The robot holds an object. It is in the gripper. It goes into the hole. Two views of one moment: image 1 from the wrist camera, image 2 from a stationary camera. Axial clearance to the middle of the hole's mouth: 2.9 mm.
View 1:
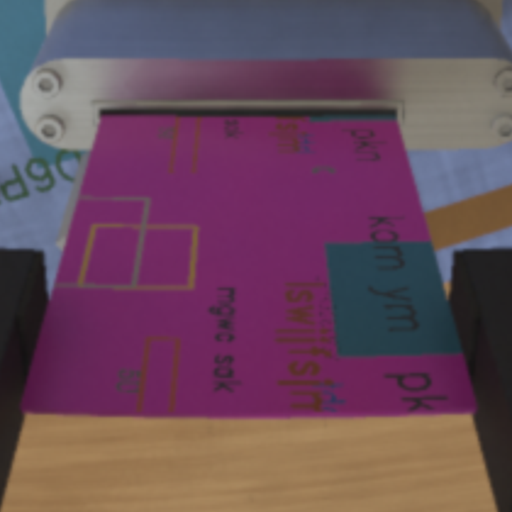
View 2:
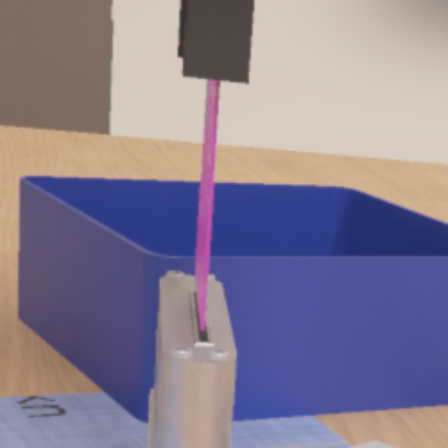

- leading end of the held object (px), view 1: (248, 118)
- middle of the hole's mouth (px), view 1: (248, 114)
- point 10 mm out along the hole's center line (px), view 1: (248, 137)
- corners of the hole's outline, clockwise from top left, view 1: (99, 108), (397, 108), (396, 119), (99, 119)
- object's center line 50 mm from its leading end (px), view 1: (248, 260)
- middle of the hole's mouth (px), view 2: (200, 315)
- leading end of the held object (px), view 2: (199, 304)
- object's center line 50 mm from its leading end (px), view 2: (210, 116)
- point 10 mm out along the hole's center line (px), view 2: (202, 279)
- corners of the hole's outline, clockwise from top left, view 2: (193, 291), (201, 292), (208, 342), (199, 342)
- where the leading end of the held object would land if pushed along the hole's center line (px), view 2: (198, 315)
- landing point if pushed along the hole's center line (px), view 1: (248, 112)

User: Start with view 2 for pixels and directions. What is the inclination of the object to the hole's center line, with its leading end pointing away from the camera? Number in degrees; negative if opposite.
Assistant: 0

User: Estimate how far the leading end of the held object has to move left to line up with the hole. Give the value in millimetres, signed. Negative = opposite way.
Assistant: -1

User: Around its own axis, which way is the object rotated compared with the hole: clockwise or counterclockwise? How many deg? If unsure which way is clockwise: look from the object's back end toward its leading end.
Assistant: 0°
